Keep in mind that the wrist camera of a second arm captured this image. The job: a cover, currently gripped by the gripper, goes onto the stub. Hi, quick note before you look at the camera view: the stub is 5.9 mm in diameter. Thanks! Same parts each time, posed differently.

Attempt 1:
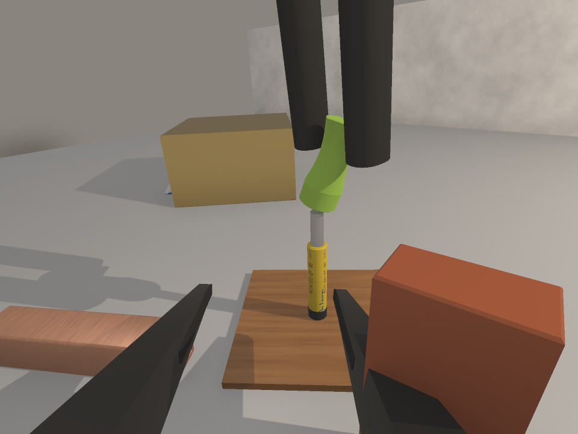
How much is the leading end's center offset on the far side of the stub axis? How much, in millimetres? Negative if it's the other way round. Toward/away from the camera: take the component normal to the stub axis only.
0.1
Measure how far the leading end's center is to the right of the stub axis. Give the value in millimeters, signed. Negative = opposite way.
0.2
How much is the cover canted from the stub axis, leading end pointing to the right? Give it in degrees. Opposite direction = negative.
-19
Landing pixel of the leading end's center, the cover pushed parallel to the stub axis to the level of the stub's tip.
(317, 211)
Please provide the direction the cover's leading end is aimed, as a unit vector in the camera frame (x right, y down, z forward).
[-0.28, 0.83, 0.49]
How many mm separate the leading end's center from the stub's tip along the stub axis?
4.4 mm

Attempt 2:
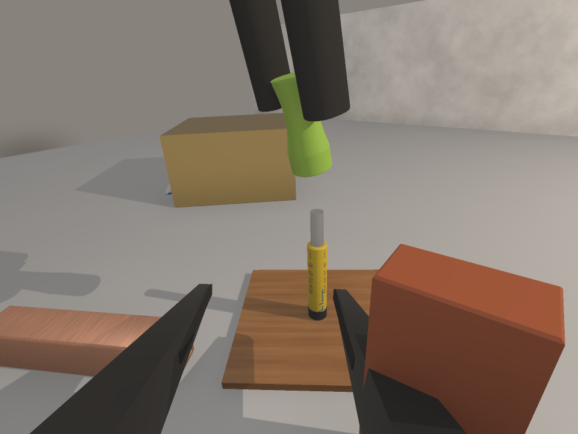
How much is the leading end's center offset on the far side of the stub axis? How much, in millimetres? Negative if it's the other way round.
-1.7
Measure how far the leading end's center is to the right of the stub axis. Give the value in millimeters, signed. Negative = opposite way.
-2.0
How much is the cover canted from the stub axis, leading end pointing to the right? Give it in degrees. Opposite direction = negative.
9
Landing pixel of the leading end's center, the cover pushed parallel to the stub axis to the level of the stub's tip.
(312, 213)
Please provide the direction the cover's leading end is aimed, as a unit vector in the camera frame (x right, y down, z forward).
[0.22, 0.82, 0.53]
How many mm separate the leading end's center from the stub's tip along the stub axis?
20.4 mm

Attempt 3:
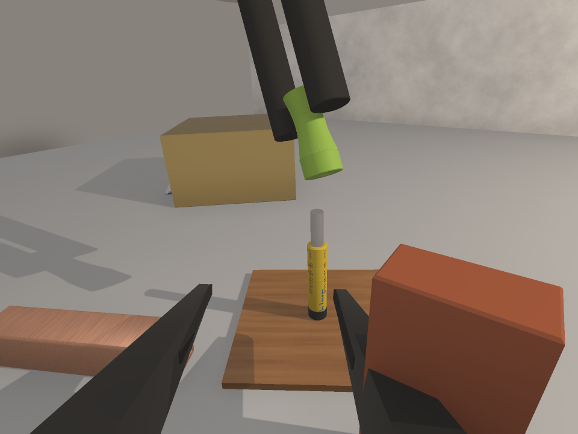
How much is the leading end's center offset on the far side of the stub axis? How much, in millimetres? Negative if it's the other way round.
1.4
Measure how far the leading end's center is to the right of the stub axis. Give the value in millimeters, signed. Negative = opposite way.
3.0
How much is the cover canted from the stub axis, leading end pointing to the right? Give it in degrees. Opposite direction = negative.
15
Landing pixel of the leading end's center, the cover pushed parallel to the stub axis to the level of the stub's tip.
(323, 210)
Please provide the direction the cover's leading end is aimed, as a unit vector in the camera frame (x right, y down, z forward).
[0.26, 0.97, -0.01]
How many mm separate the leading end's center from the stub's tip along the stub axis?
16.3 mm

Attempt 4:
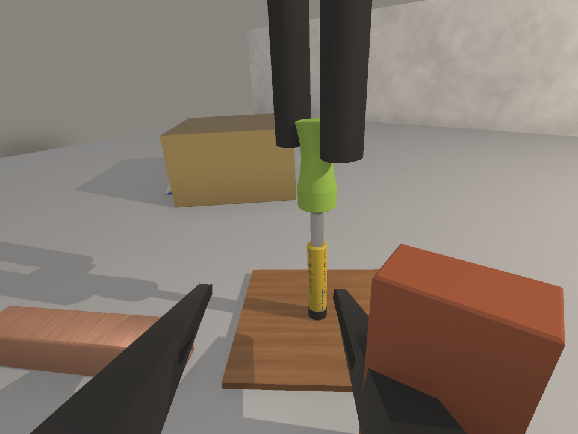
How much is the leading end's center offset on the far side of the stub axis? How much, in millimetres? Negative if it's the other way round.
0.0
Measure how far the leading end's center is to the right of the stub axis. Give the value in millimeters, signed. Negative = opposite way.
0.0
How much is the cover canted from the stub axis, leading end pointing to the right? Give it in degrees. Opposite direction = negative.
0
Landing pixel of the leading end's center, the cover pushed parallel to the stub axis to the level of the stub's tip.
(316, 211)
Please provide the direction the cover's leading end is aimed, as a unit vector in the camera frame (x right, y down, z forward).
[0.04, 0.90, 0.43]
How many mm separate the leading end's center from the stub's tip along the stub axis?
3.1 mm

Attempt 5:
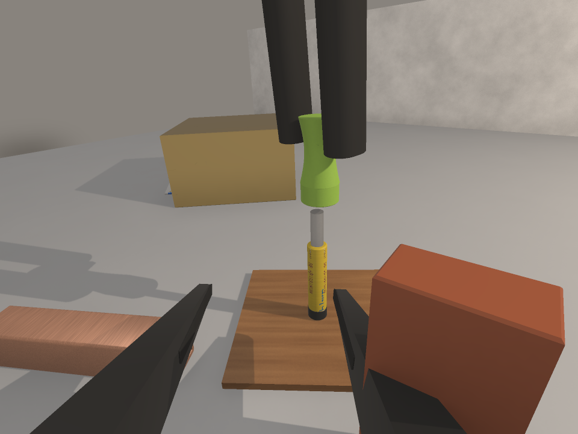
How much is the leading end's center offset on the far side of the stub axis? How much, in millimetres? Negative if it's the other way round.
1.9
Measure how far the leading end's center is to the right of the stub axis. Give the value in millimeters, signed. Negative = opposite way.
1.3
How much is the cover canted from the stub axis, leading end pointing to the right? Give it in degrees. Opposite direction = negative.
0
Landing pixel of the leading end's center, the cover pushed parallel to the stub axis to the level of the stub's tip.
(319, 209)
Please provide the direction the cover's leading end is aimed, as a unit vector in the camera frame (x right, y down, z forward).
[0.04, 0.90, 0.43]
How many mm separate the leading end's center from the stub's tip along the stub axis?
4.7 mm

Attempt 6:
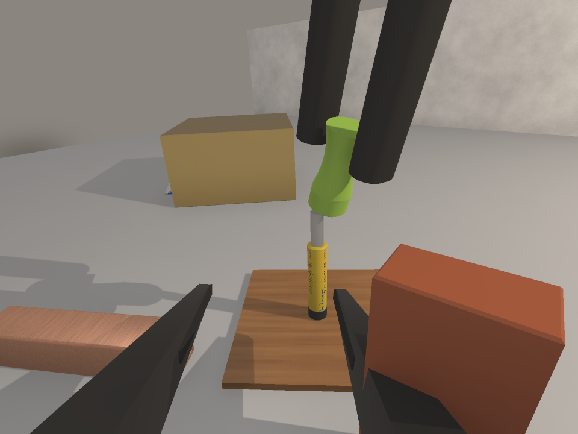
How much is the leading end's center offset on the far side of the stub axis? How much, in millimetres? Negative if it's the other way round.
-2.7
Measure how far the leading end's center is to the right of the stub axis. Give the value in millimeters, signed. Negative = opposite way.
4.5
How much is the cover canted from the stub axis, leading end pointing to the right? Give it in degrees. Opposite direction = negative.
-12
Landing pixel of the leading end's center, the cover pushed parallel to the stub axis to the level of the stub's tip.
(327, 214)
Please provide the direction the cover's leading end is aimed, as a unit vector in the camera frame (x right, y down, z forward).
[-0.14, 0.75, 0.65]
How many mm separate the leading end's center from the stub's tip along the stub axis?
4.4 mm

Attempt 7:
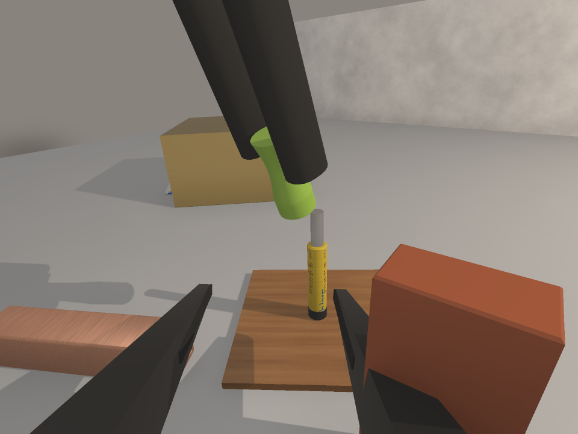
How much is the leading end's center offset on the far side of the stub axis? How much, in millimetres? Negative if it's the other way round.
-1.5
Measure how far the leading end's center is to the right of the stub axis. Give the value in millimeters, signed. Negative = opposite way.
-8.4
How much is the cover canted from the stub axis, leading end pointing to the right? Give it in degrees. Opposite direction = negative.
13
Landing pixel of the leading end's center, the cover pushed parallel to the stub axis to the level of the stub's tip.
(297, 213)
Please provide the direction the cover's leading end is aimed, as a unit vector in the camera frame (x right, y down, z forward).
[0.28, 0.72, 0.63]
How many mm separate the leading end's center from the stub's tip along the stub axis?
3.0 mm

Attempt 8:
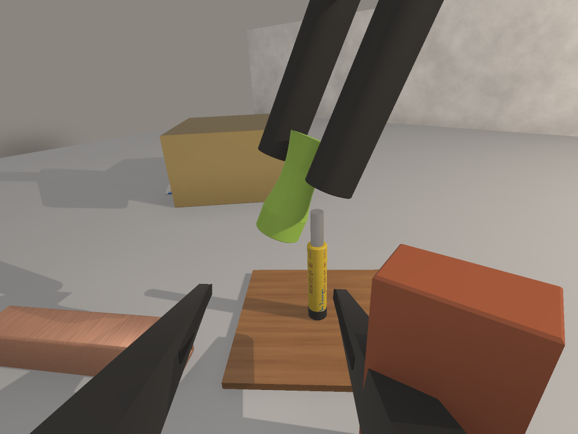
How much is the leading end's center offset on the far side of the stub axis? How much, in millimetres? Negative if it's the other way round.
-24.6
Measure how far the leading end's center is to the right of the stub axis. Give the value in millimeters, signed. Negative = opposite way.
-16.1
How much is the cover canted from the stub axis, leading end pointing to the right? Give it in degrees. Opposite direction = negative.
-24
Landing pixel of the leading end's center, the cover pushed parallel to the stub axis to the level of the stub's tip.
(277, 240)
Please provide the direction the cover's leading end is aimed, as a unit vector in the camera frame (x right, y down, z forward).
[-0.36, 0.88, 0.30]
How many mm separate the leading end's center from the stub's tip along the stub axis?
3.5 mm
